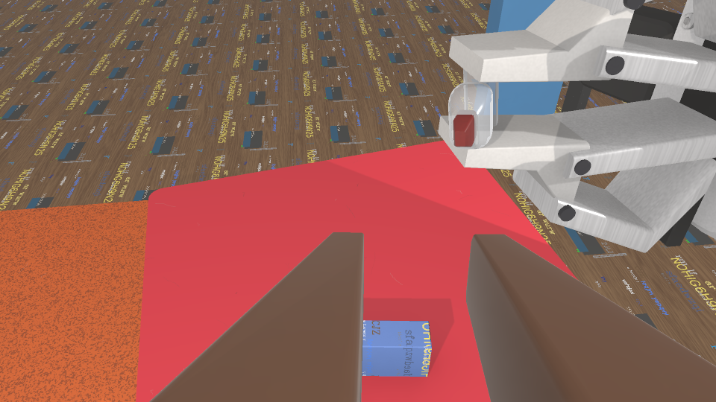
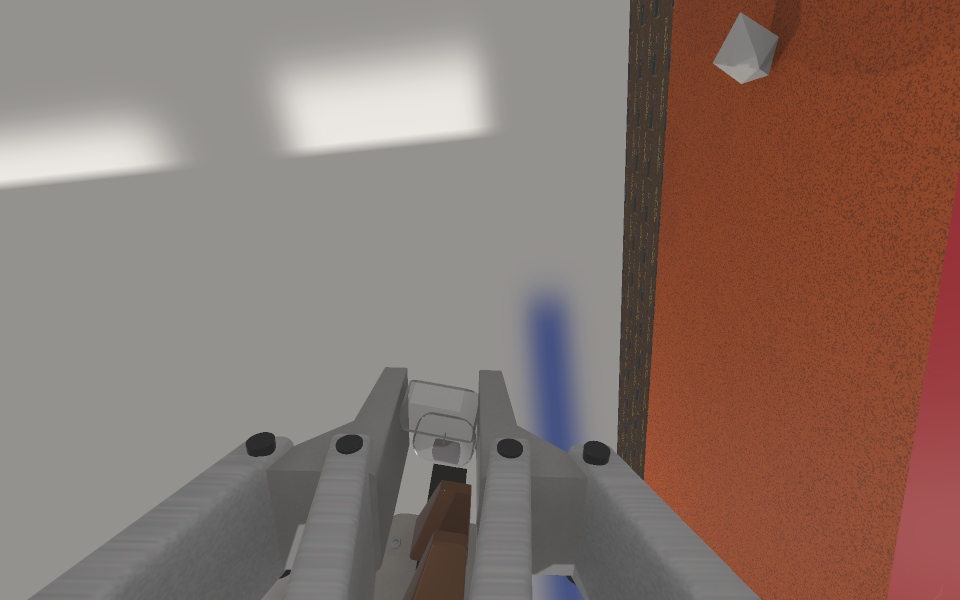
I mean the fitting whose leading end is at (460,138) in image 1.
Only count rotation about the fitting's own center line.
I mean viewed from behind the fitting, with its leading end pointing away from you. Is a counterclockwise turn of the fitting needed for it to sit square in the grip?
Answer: Yes

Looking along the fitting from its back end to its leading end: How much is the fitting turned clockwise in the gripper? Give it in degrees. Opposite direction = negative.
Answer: 10

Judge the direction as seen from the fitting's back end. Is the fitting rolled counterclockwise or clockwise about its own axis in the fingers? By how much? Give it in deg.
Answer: Clockwise, 10 deg

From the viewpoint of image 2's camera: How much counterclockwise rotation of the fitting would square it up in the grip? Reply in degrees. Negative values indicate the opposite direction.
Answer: 10
